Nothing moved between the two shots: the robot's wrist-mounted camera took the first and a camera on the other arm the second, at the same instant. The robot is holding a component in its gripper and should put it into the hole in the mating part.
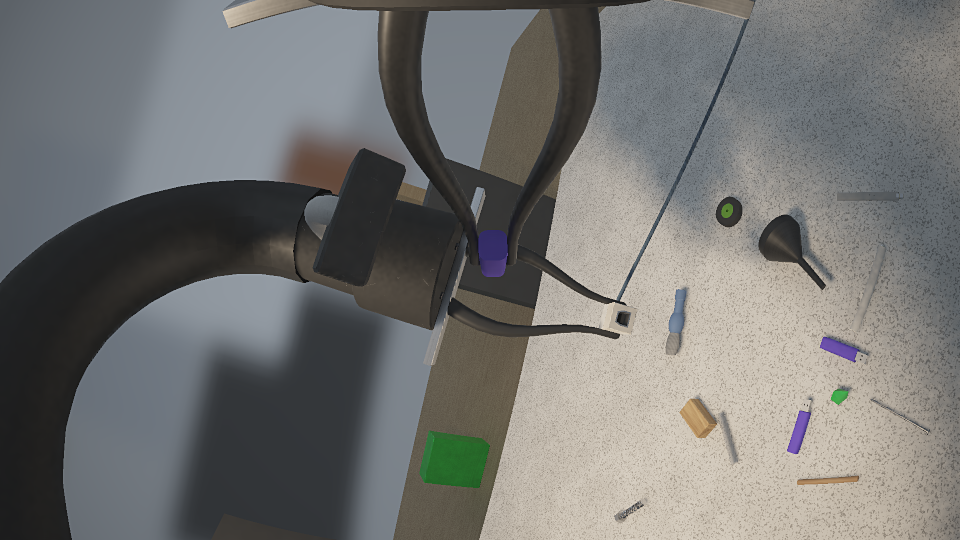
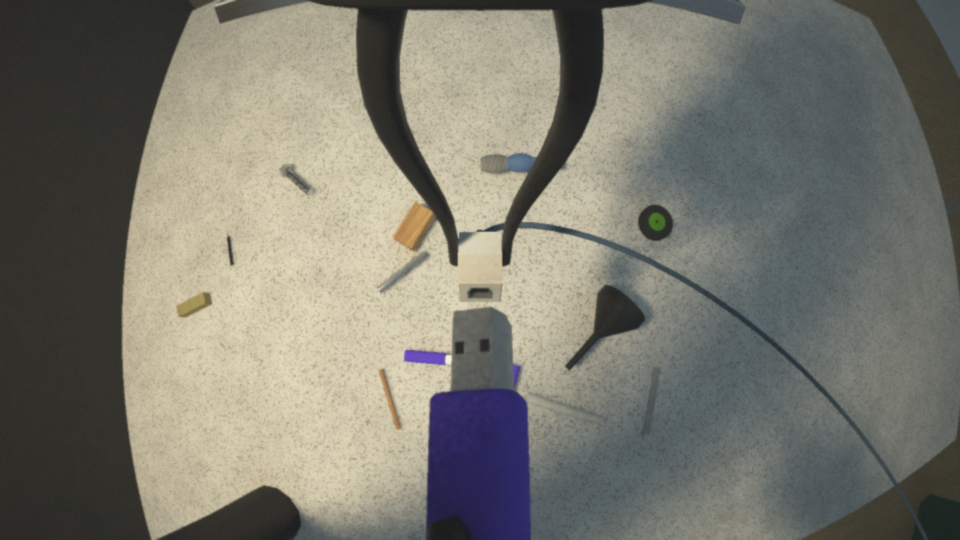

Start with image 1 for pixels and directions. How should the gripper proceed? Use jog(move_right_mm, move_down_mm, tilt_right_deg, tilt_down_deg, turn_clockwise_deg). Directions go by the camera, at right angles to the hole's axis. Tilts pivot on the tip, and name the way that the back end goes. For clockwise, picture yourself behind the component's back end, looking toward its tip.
jog(84.4, 24.5, 0, 0, 16)
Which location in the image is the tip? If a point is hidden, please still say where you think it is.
(493, 268)
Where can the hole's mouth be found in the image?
(623, 318)
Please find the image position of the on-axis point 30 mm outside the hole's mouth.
(639, 315)
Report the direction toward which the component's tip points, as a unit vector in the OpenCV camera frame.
[0.03, 0.16, 0.99]
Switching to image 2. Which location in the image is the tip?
(479, 318)
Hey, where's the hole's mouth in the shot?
(479, 293)
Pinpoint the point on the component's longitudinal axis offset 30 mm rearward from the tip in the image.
(479, 530)
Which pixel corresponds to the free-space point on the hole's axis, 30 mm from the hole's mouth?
(479, 364)
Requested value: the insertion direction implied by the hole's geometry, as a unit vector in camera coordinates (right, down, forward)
[0.00, -0.86, 0.51]
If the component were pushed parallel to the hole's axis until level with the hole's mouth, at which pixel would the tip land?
(479, 109)
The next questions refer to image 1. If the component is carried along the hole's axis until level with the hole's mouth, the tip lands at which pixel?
(493, 282)
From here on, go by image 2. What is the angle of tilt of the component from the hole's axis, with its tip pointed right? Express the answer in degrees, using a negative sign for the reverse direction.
0
